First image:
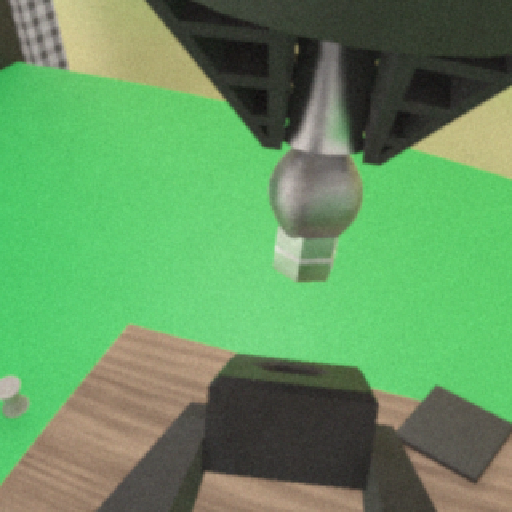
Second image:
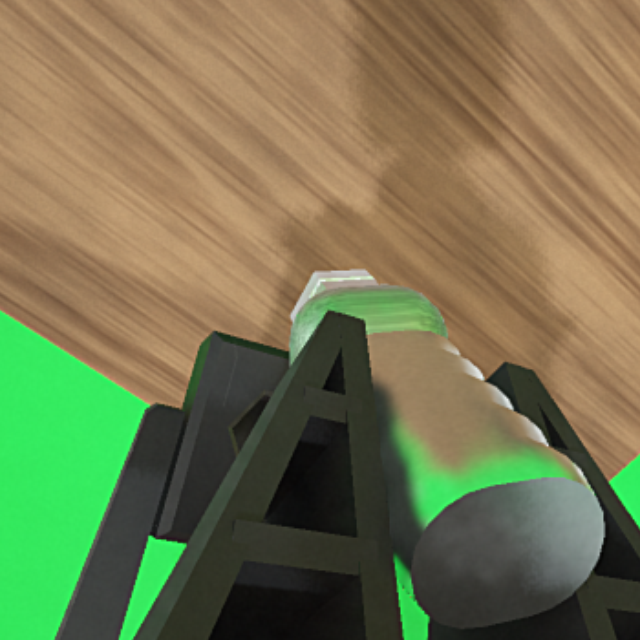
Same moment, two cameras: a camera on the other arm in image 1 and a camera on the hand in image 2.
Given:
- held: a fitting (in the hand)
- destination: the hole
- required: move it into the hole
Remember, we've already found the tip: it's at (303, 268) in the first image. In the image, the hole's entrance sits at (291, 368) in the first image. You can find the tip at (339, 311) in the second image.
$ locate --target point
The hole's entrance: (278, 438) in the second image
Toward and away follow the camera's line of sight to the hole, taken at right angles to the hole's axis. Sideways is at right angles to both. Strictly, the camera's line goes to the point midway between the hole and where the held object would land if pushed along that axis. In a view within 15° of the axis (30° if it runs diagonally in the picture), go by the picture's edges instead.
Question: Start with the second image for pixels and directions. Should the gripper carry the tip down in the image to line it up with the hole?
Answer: yes
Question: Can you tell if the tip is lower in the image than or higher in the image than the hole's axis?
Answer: higher
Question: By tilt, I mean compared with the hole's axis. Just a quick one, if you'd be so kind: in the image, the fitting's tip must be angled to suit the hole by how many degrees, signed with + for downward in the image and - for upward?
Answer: +24°
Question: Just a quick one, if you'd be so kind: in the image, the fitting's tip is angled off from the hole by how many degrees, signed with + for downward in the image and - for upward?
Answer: -24°
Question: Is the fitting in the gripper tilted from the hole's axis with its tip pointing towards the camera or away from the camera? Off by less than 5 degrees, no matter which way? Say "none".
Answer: away
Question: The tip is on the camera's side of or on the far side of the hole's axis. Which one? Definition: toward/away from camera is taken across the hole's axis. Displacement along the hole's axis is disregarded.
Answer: far side
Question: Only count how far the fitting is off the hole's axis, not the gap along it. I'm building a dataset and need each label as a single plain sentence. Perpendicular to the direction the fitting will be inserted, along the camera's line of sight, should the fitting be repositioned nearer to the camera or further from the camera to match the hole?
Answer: It should be repositioned nearer to the camera.
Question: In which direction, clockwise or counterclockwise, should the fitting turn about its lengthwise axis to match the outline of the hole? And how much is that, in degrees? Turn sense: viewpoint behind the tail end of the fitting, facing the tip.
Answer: clockwise, 22 degrees
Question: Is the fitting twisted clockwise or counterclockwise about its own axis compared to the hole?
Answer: counterclockwise
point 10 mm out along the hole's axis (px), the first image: (297, 313)
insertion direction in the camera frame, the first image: [-0.11, 0.99, 0.11]
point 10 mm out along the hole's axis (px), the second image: (295, 434)
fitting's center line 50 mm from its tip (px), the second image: (474, 501)
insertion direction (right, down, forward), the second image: [-0.46, 0.14, 0.88]
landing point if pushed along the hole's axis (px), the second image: (303, 333)
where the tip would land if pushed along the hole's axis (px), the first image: (293, 356)
